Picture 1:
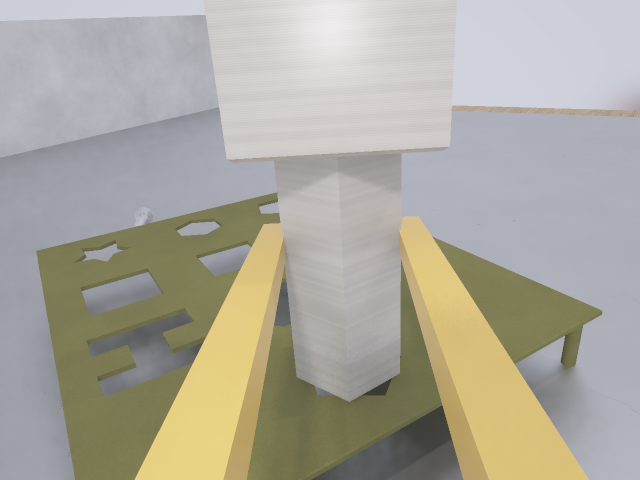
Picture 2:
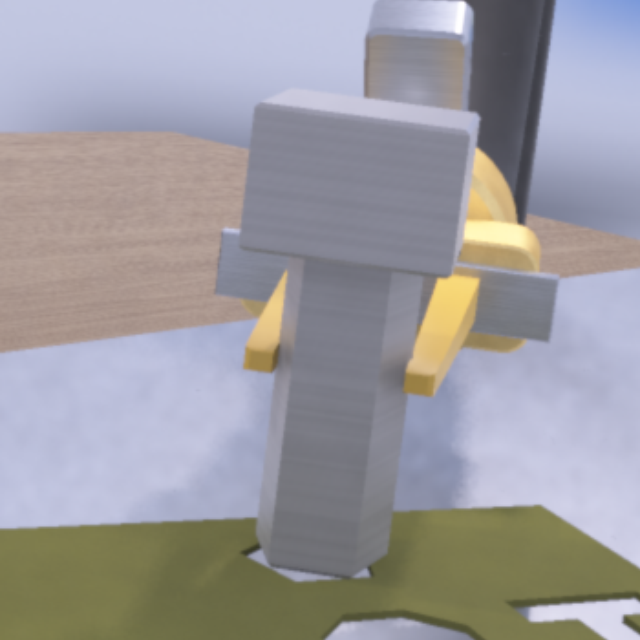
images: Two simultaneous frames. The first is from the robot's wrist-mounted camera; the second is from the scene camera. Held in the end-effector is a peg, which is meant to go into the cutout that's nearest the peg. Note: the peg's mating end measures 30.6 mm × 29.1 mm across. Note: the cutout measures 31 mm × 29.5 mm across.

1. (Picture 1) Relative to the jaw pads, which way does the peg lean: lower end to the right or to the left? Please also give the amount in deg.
0.0°
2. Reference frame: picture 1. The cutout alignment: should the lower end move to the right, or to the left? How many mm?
right, 1.3 mm
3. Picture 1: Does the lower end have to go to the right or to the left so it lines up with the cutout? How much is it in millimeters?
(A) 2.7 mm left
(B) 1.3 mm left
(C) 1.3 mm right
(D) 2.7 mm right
C
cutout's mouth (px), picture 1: (352, 365)
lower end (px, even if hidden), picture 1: (347, 367)
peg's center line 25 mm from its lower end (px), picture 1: (344, 297)
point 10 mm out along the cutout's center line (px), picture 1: (350, 338)
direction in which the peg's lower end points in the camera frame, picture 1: [0.06, 0.91, 0.41]
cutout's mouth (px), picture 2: (310, 557)
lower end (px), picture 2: (317, 555)
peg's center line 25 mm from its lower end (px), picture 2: (330, 449)
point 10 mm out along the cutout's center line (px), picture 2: (316, 514)
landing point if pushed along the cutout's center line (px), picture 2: (317, 556)
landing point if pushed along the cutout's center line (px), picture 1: (347, 368)
